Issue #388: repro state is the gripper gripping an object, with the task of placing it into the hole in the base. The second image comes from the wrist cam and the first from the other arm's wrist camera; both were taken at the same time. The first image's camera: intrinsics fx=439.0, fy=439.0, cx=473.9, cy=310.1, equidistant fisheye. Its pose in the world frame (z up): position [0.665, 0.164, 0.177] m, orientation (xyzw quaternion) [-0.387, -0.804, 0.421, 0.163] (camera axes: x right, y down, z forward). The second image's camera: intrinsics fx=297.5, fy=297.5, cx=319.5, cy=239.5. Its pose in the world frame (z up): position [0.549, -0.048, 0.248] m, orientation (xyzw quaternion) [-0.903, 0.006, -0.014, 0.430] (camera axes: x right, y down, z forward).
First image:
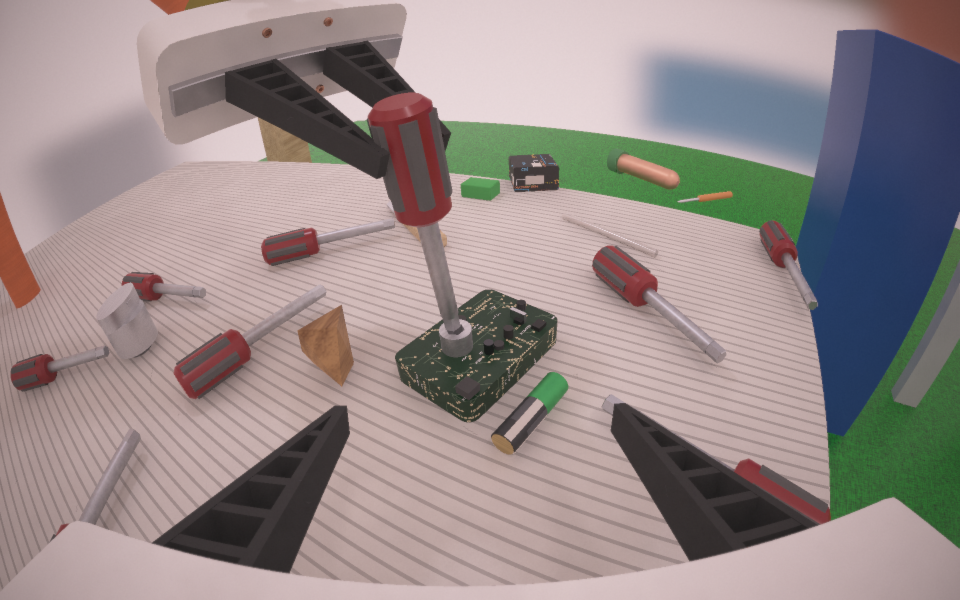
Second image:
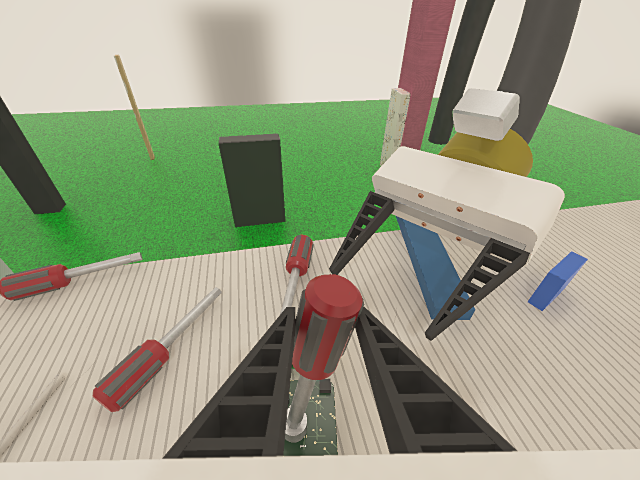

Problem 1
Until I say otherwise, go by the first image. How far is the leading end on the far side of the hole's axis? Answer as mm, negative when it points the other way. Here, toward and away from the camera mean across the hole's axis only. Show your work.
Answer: The first image: leading end at (452, 325), hole at (455, 329)
The second image: leading end at (293, 422), hole at (293, 420)
Let g be the gap along the axis, d the offset away from the first image's camera, and s the offset to the right in the first image
s ≈ -1.2 mm
In the first image it looks 2.0 mm out along the axis: 0.78 g + 0.62 d = 2.0
In the second image it looks -1.1 mm out along the axis: 0.34 g - 0.58 d + 0.74 s = -1.1
Solving: g = 1.6 mm, d = 1.3 mm
Answer: +1.3
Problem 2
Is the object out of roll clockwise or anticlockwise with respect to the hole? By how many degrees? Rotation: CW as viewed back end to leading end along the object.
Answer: clockwise, 8°
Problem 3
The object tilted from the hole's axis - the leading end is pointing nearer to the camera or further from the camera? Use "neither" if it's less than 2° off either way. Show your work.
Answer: Leading end at (452, 325)
50 mm back along its center line: (434, 254)
If it were straight, that would be at (443, 243)
The difference has a component of 8.0 px nearer to the camera
At about 0.99 px/mm, that's 8.0 / 0.99 = 8.1 mm
Its back end leans asin(8.1 / 50) = 9° that way, so its leading end points further from the camera
Answer: further
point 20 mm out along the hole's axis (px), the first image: (451, 298)
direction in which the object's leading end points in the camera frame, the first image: [0.13, 0.68, 0.72]
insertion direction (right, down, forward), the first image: [0.06, 0.80, 0.59]
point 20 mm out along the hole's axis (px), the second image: (292, 408)
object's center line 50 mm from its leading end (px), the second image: (306, 382)
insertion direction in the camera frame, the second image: [-0.02, 0.78, 0.63]
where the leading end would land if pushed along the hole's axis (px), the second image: (293, 423)
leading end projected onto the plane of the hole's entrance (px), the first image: (452, 328)
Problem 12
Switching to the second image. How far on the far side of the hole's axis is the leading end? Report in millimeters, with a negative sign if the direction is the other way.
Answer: -1.7
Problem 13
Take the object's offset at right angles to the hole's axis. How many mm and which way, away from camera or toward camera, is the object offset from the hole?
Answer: 1.7 mm toward the camera.
